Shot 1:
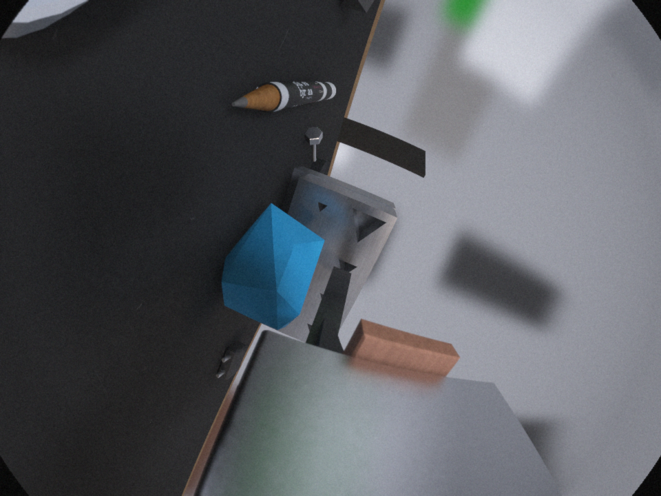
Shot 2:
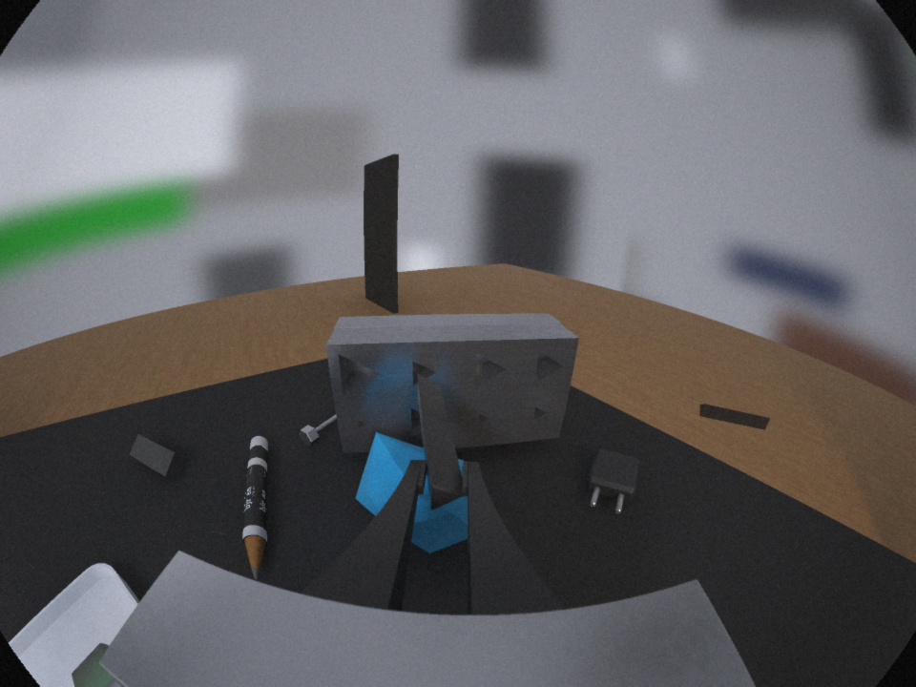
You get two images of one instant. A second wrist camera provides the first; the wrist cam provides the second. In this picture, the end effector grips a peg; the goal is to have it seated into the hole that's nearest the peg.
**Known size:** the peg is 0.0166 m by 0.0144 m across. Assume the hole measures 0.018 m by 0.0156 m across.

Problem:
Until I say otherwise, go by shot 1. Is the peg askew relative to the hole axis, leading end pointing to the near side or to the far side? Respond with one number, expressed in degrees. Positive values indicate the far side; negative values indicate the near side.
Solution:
0
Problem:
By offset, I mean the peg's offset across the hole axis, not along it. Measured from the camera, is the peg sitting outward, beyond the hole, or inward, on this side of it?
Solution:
Outward
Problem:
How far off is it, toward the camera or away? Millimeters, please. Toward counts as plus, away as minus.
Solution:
-2 mm
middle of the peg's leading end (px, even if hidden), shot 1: (340, 273)
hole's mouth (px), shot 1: (346, 267)
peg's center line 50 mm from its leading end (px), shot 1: (330, 307)
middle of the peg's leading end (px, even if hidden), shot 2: (424, 383)
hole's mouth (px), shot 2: (420, 373)
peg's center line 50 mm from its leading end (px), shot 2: (431, 430)
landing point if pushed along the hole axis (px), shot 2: (423, 376)
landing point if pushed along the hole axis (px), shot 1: (342, 268)
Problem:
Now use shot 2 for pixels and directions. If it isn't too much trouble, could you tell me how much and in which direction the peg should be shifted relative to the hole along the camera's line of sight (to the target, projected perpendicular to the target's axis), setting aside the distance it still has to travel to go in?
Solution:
3 mm toward the camera
